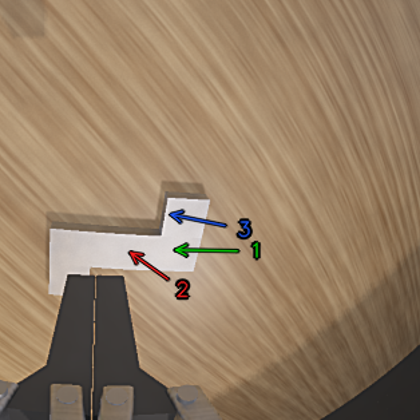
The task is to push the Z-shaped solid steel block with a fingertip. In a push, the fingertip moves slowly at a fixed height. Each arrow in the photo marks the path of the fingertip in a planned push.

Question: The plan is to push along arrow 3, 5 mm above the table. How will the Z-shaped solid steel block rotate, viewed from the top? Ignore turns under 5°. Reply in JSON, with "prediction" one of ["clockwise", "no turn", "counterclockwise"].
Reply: {"prediction": "counterclockwise"}
